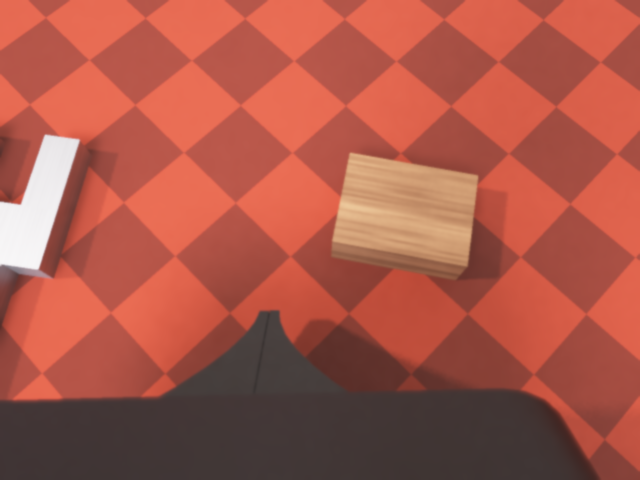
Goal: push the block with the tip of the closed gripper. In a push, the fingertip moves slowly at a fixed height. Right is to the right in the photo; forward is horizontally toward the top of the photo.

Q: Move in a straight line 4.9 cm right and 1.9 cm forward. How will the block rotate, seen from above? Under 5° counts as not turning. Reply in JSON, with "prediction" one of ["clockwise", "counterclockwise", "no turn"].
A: {"prediction": "counterclockwise"}

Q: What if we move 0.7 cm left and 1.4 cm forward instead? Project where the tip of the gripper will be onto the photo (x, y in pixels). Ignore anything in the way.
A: (241, 275)

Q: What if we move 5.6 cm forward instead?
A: (276, 118)
